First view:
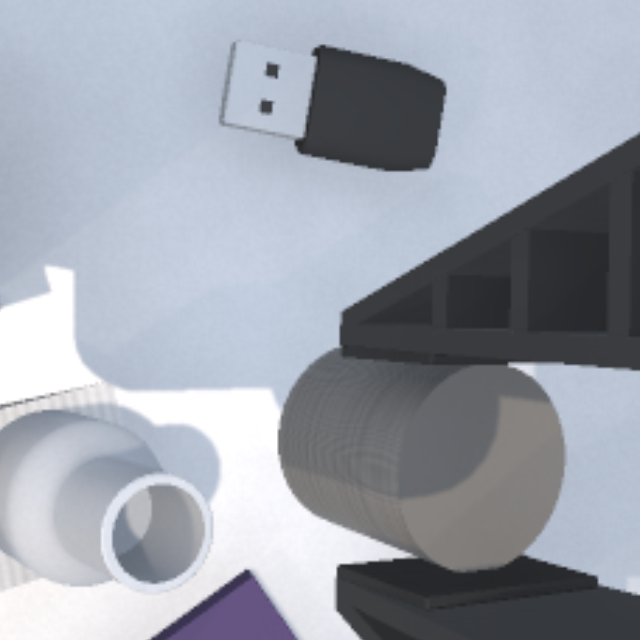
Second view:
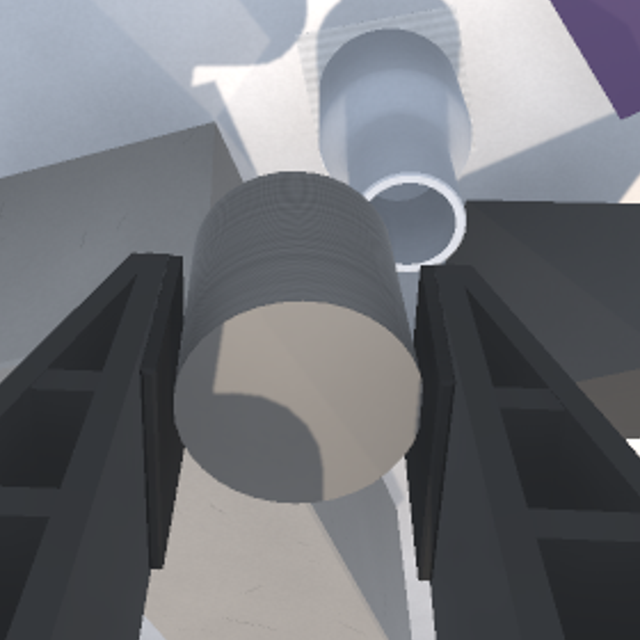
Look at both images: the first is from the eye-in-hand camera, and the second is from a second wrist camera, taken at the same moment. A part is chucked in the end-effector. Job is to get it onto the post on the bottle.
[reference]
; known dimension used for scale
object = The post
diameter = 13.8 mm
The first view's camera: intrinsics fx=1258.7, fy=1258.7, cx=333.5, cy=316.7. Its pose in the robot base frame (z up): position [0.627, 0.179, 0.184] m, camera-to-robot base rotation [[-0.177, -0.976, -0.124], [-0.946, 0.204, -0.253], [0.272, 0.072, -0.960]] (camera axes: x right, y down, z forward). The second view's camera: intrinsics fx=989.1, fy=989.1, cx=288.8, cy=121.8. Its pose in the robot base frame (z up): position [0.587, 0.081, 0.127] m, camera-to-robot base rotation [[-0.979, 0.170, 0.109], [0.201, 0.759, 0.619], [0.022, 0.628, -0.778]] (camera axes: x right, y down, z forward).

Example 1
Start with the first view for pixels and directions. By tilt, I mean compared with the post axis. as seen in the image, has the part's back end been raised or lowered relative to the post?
it's been lowered.
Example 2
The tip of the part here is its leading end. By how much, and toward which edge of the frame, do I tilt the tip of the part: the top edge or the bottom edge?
2° toward the bottom edge
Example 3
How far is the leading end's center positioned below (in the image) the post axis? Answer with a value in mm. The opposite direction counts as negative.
-16
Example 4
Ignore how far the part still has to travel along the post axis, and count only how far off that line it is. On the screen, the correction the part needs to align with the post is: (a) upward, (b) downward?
(b) downward
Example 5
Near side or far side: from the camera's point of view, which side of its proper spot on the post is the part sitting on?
Far side
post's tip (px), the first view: (159, 533)
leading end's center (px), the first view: (356, 433)
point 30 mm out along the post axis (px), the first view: (283, 586)
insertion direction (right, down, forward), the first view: [-0.51, -0.02, 0.86]
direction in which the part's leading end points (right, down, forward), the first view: [-0.52, -0.07, 0.85]
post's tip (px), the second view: (408, 224)
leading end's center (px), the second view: (292, 258)
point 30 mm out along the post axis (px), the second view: (434, 388)
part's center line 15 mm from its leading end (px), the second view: (296, 358)
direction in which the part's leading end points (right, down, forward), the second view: [-0.02, -0.39, 0.92]
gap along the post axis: 25 mm
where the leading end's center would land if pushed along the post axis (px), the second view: (298, 141)
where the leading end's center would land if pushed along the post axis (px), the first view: (244, 412)
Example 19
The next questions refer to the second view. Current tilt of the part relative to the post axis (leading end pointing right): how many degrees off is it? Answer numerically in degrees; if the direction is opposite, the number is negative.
-3
